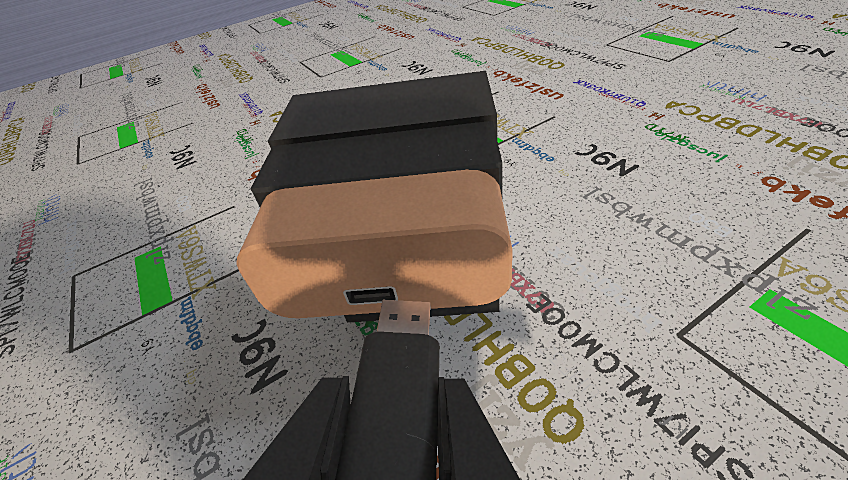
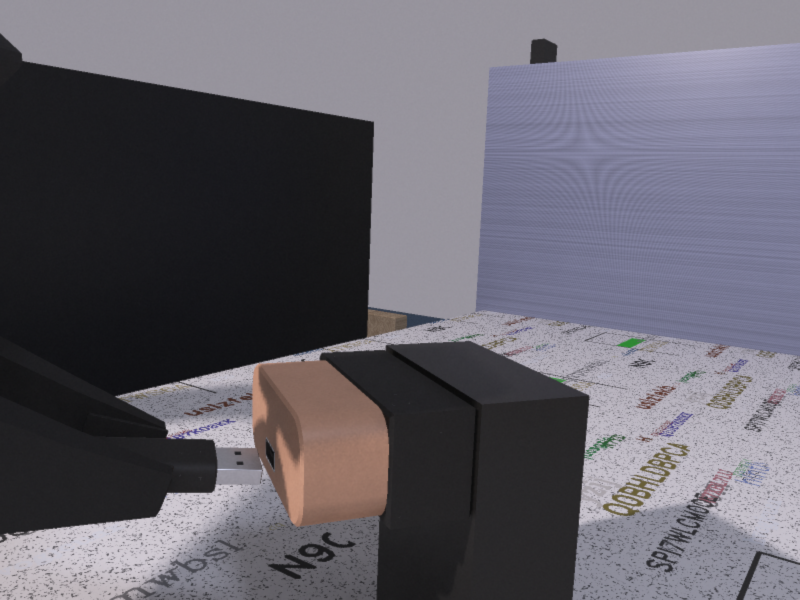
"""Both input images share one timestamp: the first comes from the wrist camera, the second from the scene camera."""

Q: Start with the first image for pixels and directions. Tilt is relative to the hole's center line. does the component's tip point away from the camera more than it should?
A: yes
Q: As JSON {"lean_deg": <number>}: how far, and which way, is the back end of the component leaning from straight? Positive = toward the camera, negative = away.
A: {"lean_deg": 6}
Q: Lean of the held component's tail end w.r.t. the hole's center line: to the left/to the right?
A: Left
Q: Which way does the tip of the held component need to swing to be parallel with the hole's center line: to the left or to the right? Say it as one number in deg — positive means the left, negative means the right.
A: 3
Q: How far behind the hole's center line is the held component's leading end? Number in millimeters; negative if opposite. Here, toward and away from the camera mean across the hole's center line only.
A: -3.2
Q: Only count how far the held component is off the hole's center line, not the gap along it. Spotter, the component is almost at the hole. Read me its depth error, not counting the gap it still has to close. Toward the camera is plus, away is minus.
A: +3.2 mm
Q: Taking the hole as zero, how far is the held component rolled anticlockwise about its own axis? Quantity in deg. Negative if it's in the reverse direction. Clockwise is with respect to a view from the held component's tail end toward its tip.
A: -9
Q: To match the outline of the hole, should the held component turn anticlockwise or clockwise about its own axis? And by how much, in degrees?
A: Anticlockwise, 9°
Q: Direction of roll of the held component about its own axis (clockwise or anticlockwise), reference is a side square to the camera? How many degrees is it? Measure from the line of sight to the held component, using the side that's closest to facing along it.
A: Anticlockwise, 5°
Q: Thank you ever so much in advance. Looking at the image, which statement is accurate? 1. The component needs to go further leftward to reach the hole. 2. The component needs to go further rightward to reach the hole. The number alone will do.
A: 1
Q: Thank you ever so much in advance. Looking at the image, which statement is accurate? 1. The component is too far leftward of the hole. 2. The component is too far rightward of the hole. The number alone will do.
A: 2
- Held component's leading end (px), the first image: [406, 306]
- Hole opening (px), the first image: [370, 295]
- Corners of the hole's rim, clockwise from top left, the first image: [345, 291], [392, 287], [396, 300], [350, 303]
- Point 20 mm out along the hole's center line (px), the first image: [361, 364]
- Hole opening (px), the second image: [270, 454]
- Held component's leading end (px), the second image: [258, 465]
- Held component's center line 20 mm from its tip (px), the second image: [182, 464]
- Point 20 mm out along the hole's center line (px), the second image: [198, 461]
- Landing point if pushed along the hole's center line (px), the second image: [277, 463]
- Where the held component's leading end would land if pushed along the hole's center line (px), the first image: [407, 290]
